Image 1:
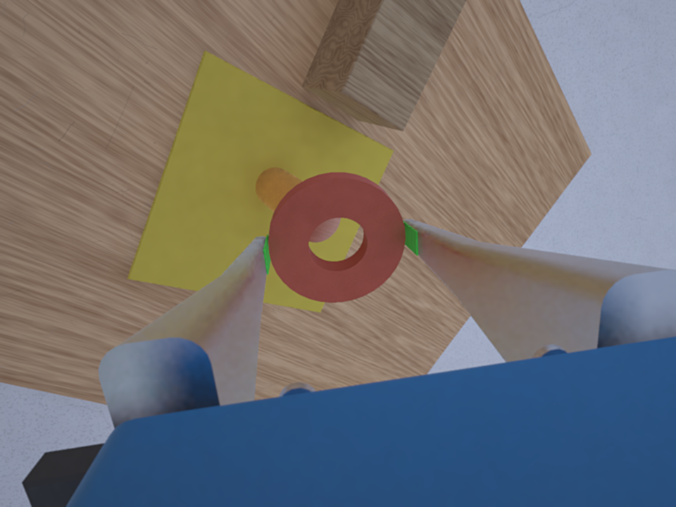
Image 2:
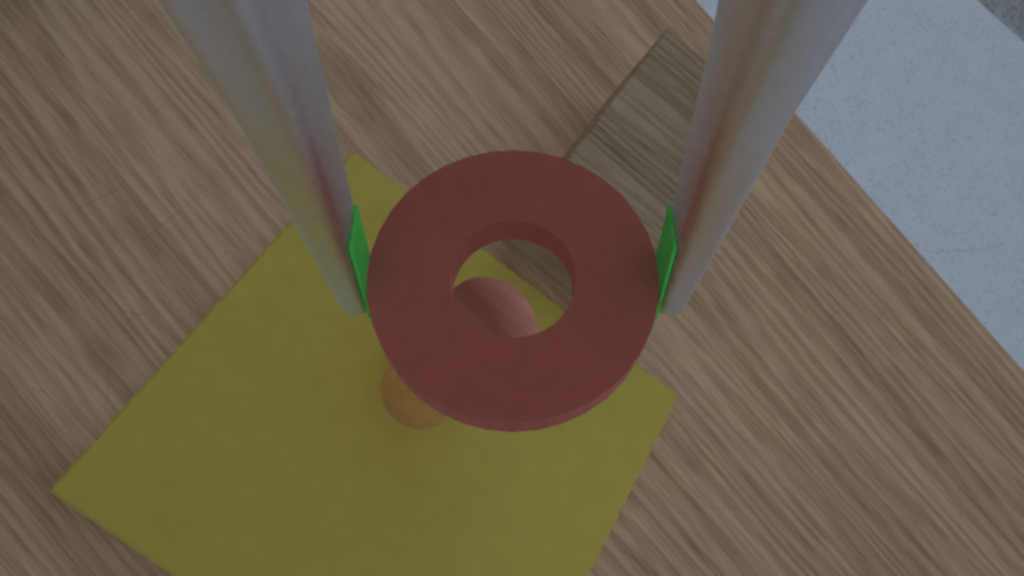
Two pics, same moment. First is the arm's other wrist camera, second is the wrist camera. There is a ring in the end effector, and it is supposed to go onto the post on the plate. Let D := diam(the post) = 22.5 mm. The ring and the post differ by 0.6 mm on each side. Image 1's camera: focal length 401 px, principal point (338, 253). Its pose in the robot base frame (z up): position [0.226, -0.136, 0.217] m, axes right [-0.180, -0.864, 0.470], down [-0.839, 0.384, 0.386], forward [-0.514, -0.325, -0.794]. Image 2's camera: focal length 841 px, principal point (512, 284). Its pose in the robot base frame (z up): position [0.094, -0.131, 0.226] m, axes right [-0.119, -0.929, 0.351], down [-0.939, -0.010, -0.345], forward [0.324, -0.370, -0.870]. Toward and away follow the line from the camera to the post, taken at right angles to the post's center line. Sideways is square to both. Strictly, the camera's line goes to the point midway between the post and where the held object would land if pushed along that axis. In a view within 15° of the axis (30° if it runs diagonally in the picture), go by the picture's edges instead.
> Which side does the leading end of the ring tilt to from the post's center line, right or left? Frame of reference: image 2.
Right
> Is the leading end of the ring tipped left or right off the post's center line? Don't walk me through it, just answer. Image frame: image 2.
Right
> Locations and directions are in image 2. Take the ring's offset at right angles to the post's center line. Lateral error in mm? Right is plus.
-2.0 mm
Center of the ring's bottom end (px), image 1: (335, 236)
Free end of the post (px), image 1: (319, 219)
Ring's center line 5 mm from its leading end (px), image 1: (337, 241)
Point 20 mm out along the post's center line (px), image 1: (339, 234)
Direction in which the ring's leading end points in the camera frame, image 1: [-0.13, -0.46, 0.88]
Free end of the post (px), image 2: (489, 324)
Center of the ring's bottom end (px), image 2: (512, 294)
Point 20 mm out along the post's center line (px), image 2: (522, 294)
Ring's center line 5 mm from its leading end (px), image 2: (512, 284)
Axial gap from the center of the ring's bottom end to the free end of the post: 19.8 mm
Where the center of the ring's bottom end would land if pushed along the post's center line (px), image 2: (481, 324)
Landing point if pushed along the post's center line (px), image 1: (315, 221)
